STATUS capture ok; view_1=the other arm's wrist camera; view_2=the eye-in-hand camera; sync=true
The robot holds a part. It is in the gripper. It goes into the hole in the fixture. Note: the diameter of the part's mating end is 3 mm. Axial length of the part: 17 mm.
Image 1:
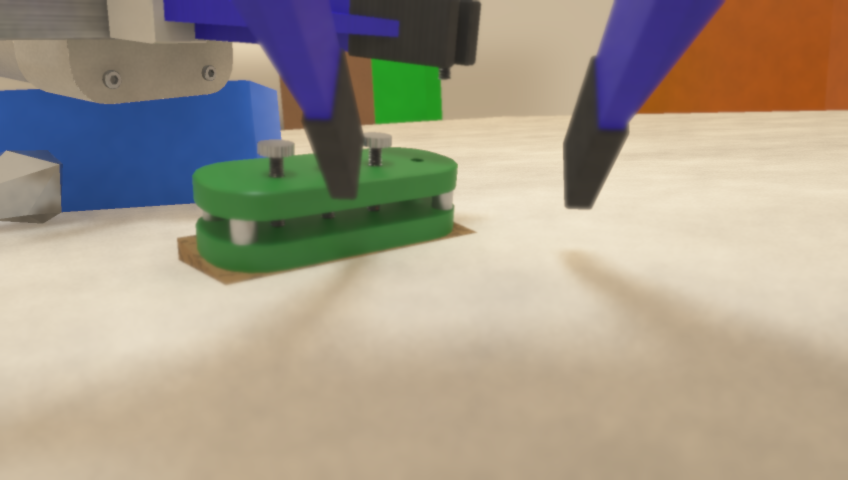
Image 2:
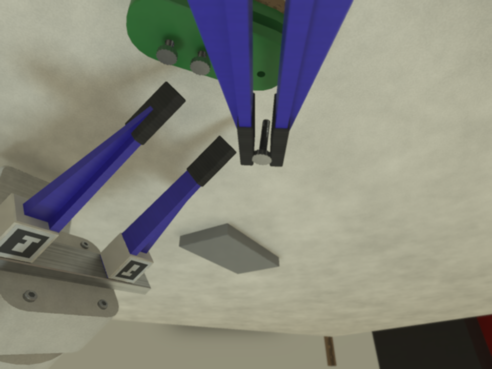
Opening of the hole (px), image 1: [417, 160]
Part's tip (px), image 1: [444, 79]
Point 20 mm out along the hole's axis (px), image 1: [422, 72]
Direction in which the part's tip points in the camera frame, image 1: [0.04, 0.93, 0.36]
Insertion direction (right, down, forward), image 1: [-0.06, 0.94, 0.34]
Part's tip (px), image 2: [266, 121]
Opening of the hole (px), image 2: [261, 74]
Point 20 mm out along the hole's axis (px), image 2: [258, 116]
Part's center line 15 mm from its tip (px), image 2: [262, 154]
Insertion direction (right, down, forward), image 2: [0.06, -0.92, 0.40]
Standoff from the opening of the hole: 18.9 mm
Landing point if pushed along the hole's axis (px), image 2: [268, 82]
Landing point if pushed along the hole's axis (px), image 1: [439, 161]

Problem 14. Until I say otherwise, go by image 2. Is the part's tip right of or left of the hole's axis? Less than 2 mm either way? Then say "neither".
Right

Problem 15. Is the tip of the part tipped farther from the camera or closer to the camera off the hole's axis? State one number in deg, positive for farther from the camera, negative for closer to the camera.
4.2

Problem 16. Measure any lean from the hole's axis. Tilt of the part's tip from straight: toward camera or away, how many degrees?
Away, 4.2°

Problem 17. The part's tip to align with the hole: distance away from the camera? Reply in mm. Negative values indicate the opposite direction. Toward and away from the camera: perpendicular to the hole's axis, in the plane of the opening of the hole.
-4.3

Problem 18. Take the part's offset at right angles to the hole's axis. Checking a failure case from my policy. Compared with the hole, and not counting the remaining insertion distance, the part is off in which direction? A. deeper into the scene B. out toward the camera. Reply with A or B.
A

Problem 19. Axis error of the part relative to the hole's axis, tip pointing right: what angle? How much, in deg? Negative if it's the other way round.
3.9

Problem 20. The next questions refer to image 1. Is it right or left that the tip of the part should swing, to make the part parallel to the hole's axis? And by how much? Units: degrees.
Left, 5.5°
